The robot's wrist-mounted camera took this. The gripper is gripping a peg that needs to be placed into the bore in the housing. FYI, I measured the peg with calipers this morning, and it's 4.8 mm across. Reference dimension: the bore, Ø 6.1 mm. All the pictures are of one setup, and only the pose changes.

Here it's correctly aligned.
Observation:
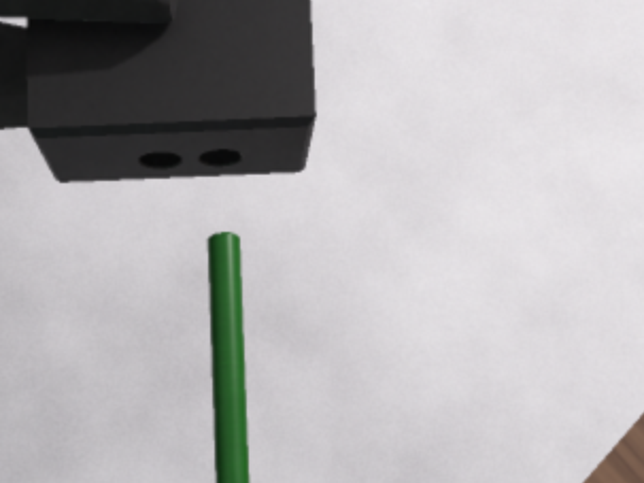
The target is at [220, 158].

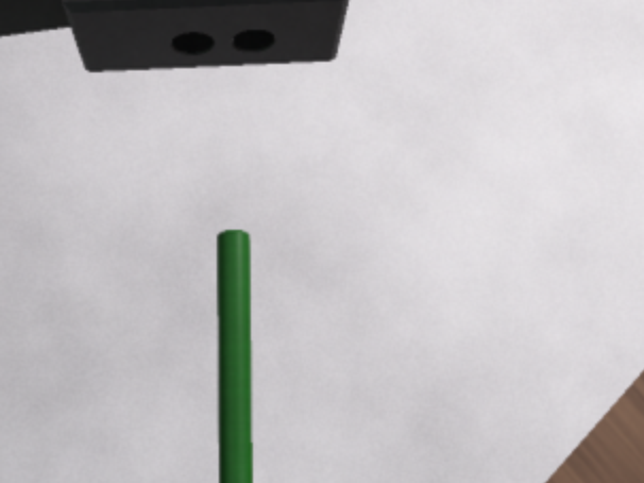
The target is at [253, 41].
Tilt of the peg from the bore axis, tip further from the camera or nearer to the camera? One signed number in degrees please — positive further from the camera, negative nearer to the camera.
-3

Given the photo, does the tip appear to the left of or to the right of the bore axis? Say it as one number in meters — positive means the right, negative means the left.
-0.004

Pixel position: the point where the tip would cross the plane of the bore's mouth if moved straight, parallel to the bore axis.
[226, 42]

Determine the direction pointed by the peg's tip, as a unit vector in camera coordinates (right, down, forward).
[-0.01, -1.00, 0.06]

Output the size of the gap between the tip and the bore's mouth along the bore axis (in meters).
0.028

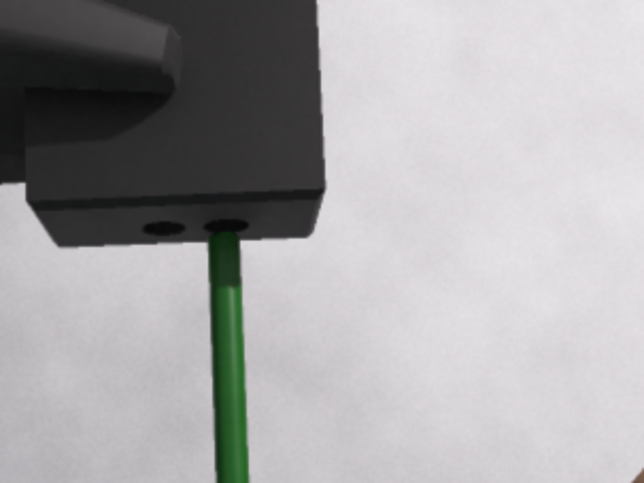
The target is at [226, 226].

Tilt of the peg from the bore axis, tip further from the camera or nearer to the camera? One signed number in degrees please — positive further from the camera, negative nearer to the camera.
0

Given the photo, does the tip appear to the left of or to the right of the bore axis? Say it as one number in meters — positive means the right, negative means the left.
0.000

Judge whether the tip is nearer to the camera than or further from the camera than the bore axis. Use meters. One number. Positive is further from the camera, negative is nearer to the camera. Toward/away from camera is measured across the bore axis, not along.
0.004

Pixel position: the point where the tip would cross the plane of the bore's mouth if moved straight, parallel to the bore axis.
[223, 234]

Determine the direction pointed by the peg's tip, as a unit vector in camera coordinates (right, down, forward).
[-0.03, -0.99, 0.11]

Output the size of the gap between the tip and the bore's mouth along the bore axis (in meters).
0.000

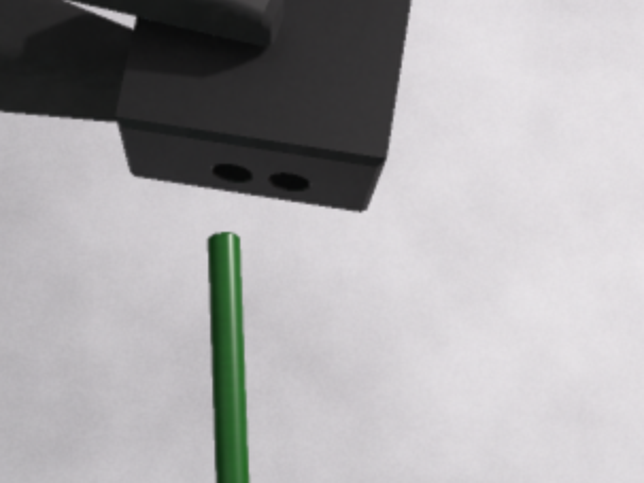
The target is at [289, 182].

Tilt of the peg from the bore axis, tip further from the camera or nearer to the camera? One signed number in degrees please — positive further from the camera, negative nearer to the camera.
-3

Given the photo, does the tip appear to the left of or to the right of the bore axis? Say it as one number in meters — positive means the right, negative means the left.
-0.008

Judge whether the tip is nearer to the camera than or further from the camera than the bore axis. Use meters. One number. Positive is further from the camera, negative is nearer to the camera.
-0.005

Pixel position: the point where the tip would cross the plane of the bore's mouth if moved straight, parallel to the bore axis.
[238, 157]

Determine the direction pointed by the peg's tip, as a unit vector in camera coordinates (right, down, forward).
[-0.03, -0.99, 0.11]

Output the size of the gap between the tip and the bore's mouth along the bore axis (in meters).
0.012

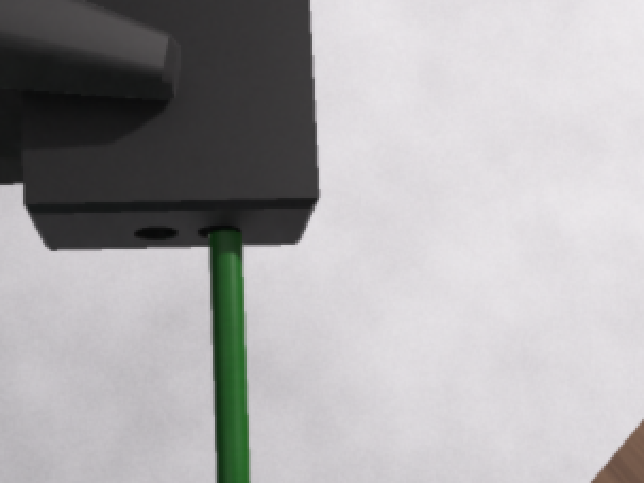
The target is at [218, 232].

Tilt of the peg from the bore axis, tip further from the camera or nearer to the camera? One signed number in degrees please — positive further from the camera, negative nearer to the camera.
-4

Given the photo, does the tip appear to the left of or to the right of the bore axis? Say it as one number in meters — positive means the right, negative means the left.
0.001

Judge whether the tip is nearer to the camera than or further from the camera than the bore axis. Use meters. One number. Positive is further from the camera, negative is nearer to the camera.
-0.002

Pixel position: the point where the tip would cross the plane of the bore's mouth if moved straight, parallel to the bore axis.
[225, 227]

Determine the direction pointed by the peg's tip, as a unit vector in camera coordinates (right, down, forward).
[-0.03, -1.00, 0.04]

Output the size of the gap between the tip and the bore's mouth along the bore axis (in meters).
0.001

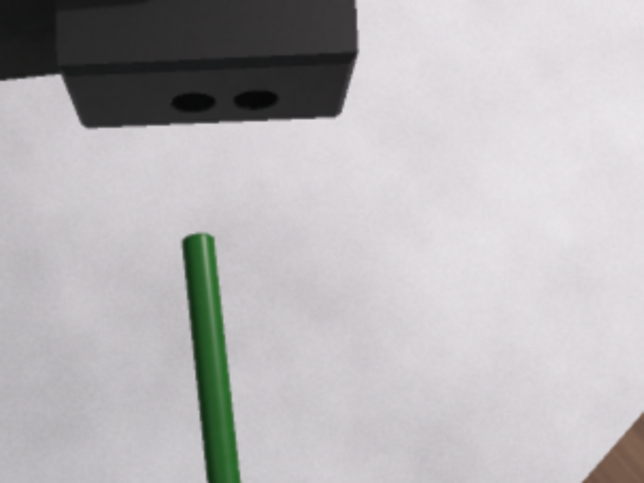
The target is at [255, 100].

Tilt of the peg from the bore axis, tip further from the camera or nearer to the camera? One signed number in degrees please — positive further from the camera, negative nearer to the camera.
0

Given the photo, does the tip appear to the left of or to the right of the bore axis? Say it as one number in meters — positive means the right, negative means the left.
-0.009

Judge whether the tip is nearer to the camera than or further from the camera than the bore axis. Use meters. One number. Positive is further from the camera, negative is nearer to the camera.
0.005

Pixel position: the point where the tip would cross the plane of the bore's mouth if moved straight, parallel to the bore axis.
[193, 116]

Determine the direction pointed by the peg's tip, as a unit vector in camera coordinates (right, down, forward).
[-0.11, -0.99, 0.09]

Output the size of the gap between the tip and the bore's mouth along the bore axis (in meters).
0.018

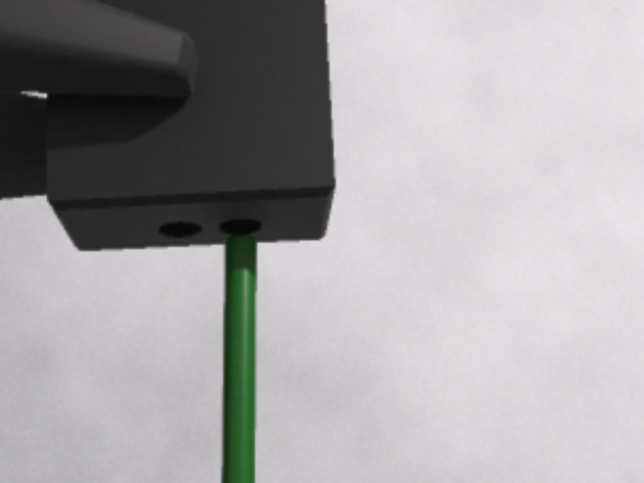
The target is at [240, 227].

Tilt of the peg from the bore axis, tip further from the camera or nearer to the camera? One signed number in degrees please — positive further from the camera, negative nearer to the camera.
-1

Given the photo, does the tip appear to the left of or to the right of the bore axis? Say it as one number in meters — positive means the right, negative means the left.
0.000

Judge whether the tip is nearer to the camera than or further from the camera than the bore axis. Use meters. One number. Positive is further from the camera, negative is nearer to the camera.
0.001

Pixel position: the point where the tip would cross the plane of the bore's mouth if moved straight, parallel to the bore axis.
[240, 230]

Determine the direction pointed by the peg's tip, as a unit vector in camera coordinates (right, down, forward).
[0.02, -0.99, 0.15]

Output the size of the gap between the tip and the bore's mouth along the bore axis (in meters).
0.001

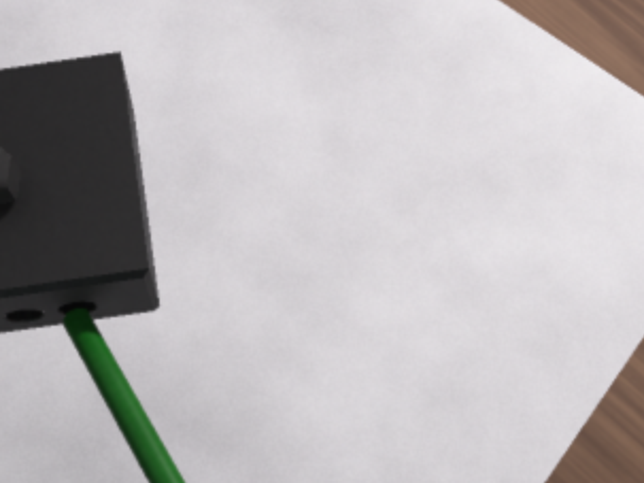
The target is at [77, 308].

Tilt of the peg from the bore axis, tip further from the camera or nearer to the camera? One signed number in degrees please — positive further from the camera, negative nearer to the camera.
21

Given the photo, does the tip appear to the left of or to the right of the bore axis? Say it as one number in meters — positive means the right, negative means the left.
-0.001

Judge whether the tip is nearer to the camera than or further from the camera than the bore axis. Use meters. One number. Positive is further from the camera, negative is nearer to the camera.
0.001

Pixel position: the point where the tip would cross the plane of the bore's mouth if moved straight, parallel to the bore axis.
[74, 310]

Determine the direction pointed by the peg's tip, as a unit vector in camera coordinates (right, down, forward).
[-0.46, -0.76, 0.46]

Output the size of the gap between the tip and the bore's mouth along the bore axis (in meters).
0.001
